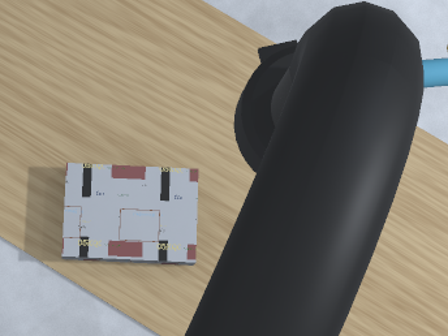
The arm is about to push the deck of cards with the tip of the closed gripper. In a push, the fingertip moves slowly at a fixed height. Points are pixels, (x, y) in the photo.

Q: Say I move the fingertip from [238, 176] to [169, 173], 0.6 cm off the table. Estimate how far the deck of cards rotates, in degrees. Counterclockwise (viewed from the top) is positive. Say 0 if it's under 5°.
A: 16
